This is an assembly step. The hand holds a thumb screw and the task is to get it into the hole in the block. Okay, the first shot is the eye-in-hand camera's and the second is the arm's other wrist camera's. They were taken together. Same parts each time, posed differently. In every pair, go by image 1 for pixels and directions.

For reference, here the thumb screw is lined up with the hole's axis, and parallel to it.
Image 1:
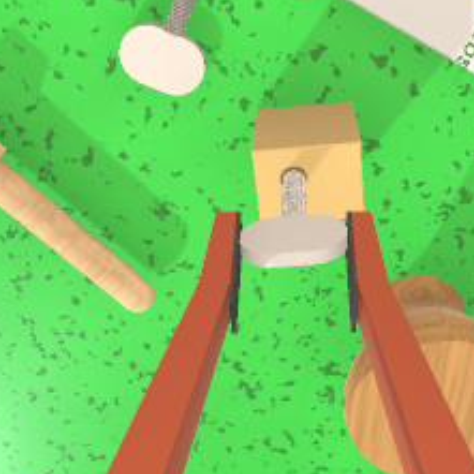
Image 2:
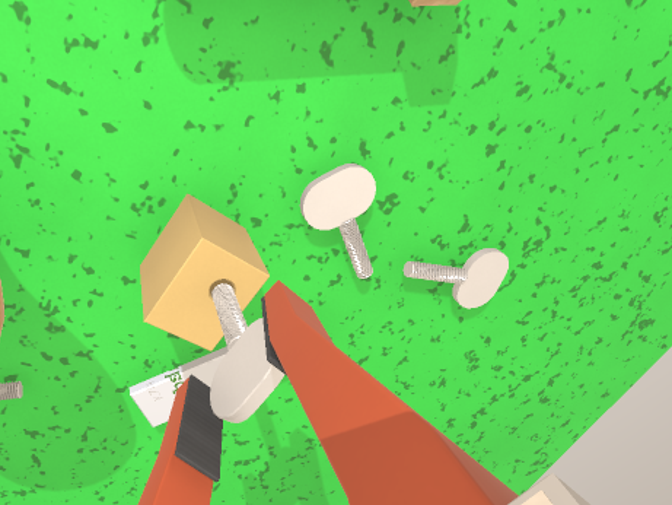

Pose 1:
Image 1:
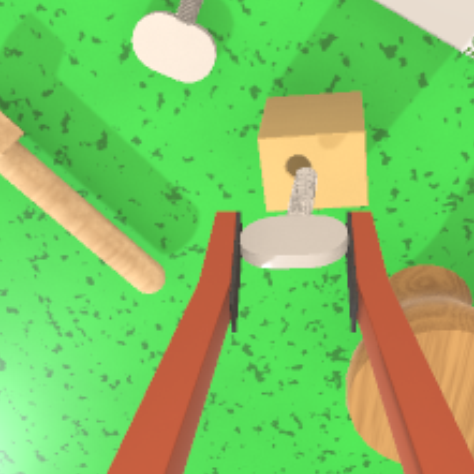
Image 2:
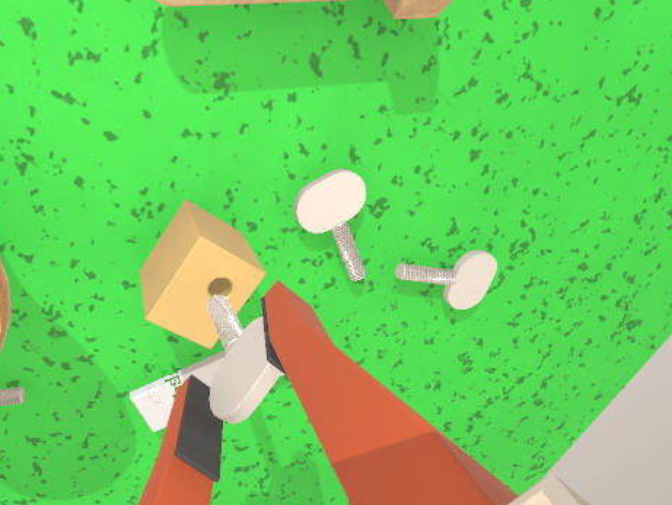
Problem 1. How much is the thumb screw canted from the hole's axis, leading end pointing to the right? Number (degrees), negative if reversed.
+3
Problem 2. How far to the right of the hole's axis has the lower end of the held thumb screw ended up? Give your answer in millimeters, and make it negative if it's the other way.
+2.3
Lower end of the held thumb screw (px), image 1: (306, 176)

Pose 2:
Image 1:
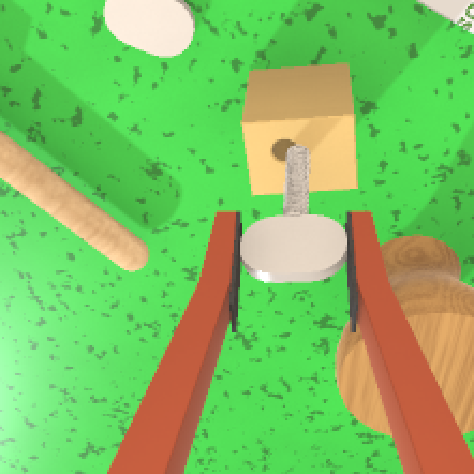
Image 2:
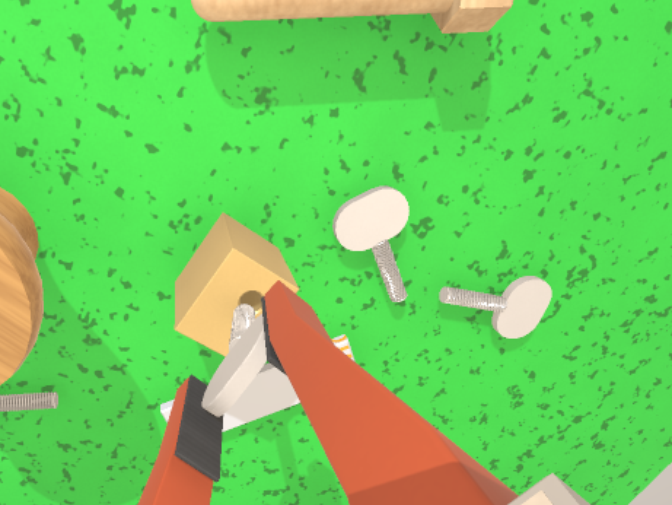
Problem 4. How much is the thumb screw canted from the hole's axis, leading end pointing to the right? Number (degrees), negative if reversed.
+1
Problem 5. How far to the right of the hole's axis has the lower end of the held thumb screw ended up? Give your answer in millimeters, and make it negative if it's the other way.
+3.4
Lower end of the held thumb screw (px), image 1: (298, 152)

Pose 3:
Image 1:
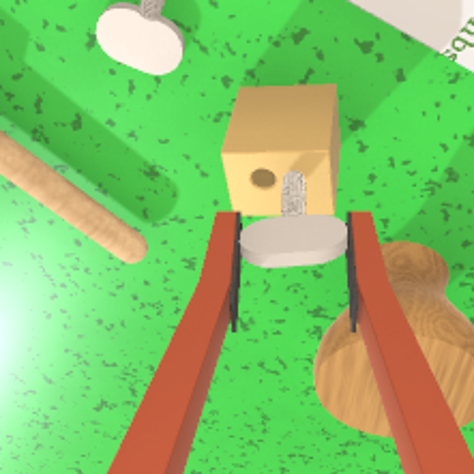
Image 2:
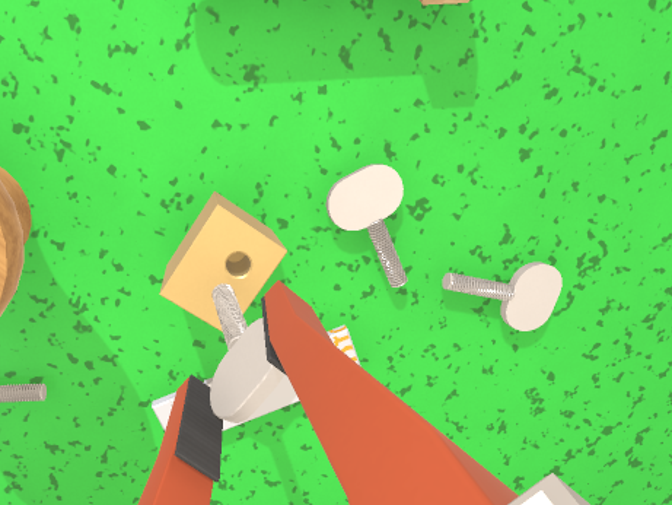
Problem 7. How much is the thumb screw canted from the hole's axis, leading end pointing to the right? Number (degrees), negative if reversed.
-3
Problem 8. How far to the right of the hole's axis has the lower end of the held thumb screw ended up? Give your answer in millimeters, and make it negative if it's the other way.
+7.9
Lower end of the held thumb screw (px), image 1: (293, 180)

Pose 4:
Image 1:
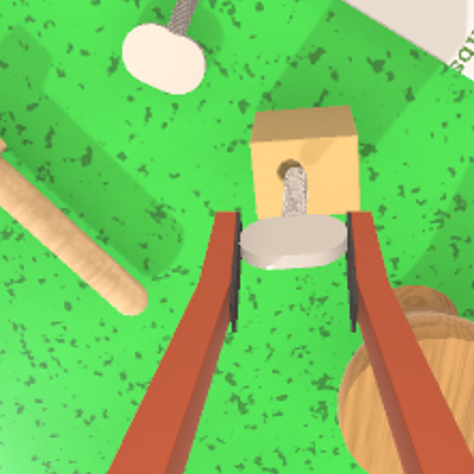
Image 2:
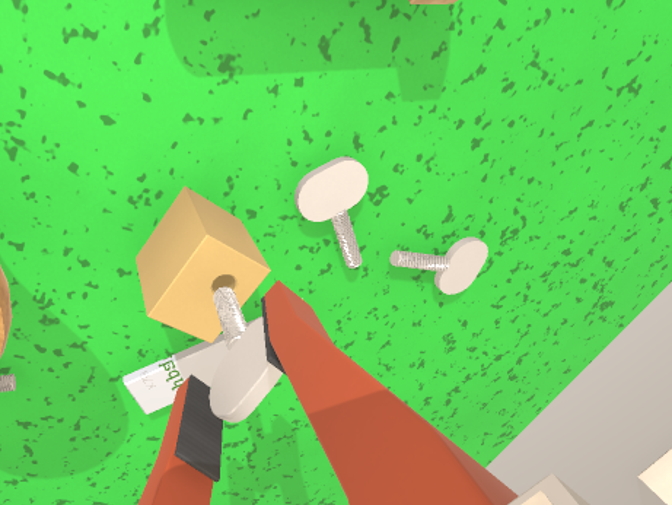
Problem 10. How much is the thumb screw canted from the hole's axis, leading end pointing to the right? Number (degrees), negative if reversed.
+1
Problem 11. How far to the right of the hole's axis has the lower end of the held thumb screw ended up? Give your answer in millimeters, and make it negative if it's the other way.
+1.3
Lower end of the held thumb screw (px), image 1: (295, 177)

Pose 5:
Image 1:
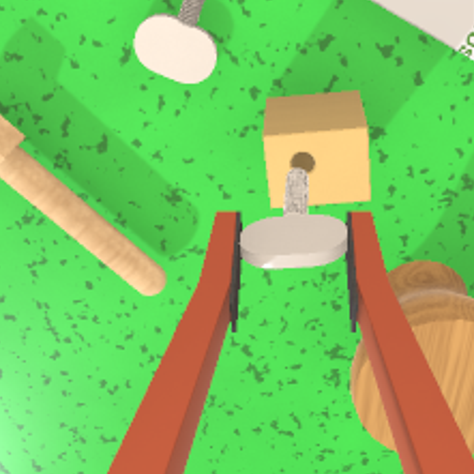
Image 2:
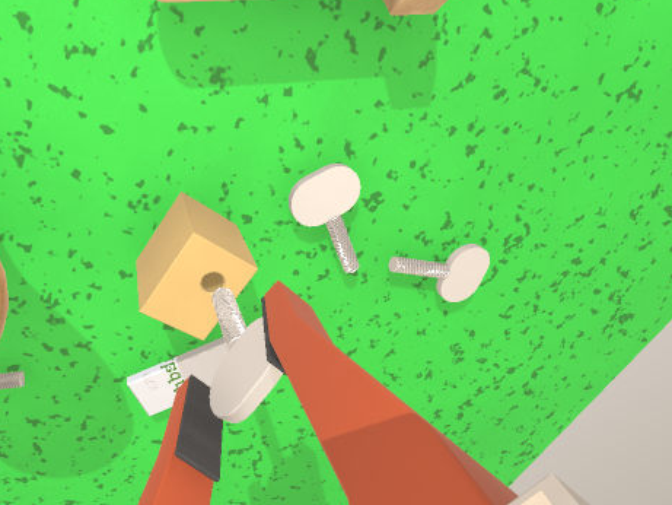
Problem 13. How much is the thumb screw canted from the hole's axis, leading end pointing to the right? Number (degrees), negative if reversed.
+2
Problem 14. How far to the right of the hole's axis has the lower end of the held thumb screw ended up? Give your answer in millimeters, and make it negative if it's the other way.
-1.5
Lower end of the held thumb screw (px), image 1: (297, 177)
